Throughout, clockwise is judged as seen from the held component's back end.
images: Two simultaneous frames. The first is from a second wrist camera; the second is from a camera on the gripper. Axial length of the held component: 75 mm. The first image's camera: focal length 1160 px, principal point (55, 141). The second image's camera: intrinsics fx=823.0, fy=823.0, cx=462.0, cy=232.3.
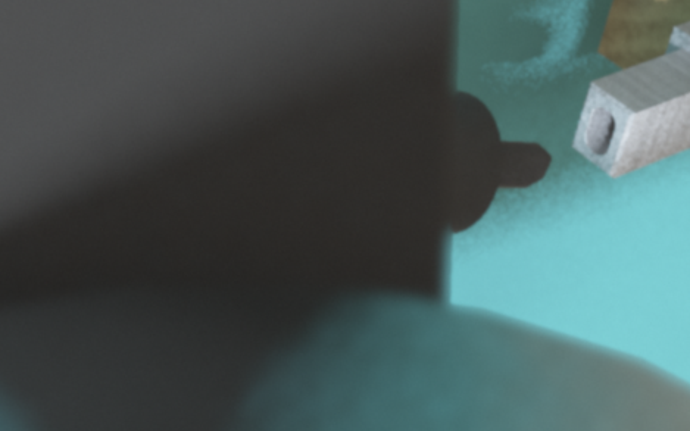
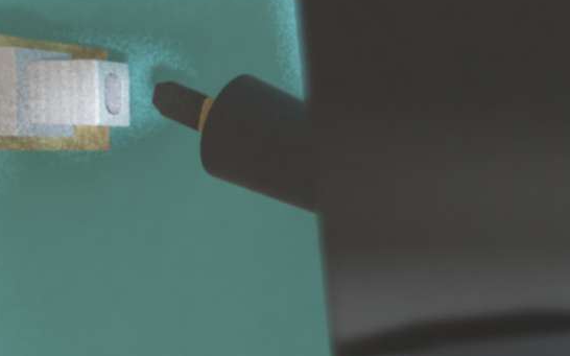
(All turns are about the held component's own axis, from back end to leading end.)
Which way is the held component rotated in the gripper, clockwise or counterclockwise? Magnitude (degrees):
Clockwise, 9°
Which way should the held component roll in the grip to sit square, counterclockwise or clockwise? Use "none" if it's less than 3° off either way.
Counterclockwise
